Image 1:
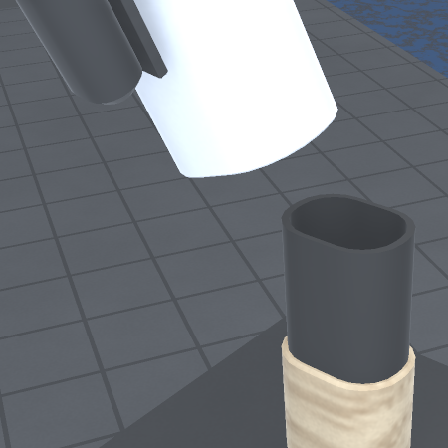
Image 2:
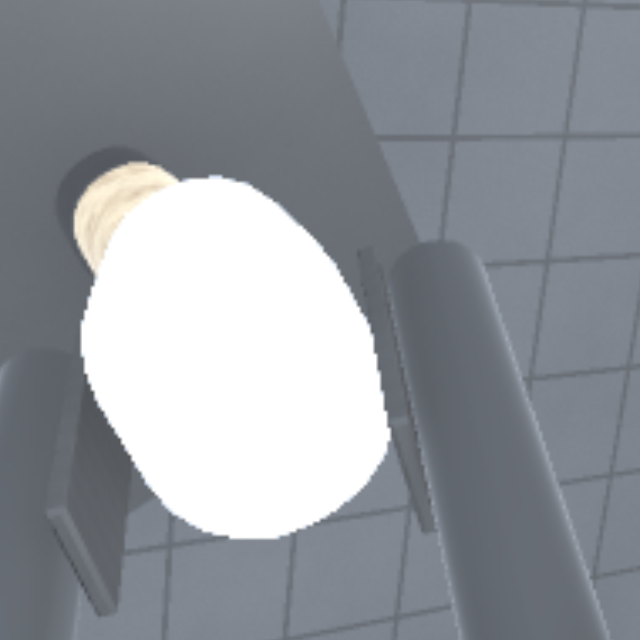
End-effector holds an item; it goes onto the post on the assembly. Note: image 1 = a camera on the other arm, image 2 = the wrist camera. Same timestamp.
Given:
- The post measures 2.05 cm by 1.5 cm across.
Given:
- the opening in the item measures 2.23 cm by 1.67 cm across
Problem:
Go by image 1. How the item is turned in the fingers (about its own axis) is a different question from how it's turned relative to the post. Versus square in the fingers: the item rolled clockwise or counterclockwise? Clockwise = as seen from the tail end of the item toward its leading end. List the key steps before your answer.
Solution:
Across its leading end, its midline runs from [214, 177] to [297, 106]
Square in the fingers, that would run from [204, 177] to [307, 105]
So it's rolled about 13° counterclockwise
Answer: Counterclockwise
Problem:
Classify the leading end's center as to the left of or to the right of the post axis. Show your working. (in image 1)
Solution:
Leading end at [257, 140], post at [347, 222]
Gap along the axis ≈ 10.6 mm
Pushed straight on, it lands at [261, 205]
Its miss has a component of 85.1 px left
Scale that way ≈ 6.58 px/mm
Offset = 85.1 / 6.58 = 12.9 mm
Answer: Left
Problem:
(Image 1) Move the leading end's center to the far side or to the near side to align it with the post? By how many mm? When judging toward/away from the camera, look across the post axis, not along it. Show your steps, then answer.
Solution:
Image 1: leading end at [257, 140], post at [347, 222]
Image 2: leading end at [220, 302], post at [262, 349]
Let g be the gap along the axis, d the offset away from image 1's camera, and s the offset to the right in image 1
s ≈ -12.9 mm
In image 1 it looks 11.9 mm out along the axis: 0.88 g + 0.47 d + 0.03 s = 11.9
In image 2 it looks -0.7 mm across the axis (down is positive): -0.92 d - 0.39 s = -0.7
Solving: g = 10.6 mm, d = 6.2 mm
Answer: Near side, 6.2 mm
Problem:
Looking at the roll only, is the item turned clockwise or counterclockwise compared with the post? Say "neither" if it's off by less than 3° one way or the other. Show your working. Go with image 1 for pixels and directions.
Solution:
Across its leading end, its midline runs from [214, 177] to [297, 106]
Matched to the post, that would run from [213, 177] to [298, 106]
So it's rolled about 1° counterclockwise
Answer: neither
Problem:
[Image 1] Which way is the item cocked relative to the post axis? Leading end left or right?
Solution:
Right
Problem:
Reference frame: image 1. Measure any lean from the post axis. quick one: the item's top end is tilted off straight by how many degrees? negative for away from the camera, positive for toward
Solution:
-4°
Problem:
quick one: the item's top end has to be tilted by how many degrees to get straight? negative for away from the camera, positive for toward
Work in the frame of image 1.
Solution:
+4°
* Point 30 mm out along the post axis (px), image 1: [347, 14]
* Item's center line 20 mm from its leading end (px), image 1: [195, 9]
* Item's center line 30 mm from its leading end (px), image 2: [237, 361]
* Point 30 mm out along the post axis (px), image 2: [383, 463]
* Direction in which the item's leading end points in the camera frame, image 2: [-0.13, -0.11, 0.99]
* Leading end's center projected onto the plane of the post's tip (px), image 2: [186, 270]
